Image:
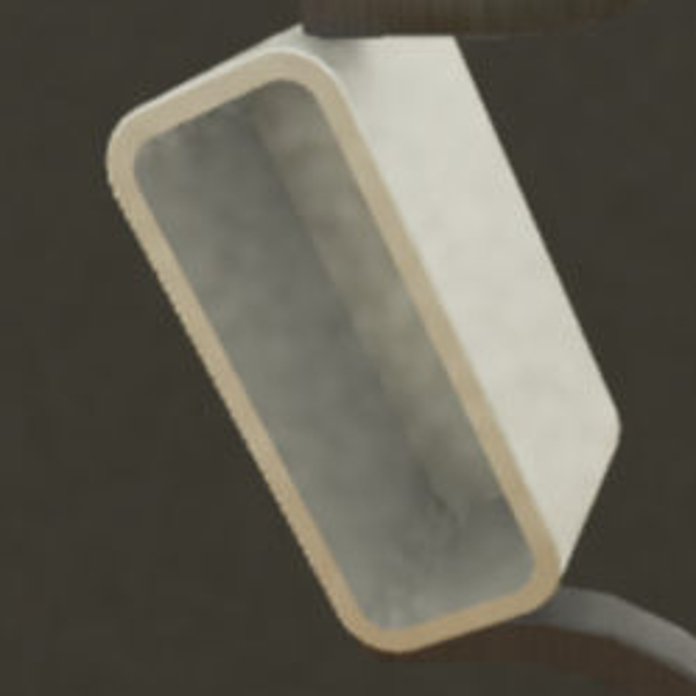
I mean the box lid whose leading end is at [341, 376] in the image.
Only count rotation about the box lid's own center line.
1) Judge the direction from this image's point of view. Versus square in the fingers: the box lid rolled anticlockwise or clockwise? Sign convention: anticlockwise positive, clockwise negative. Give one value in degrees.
+23
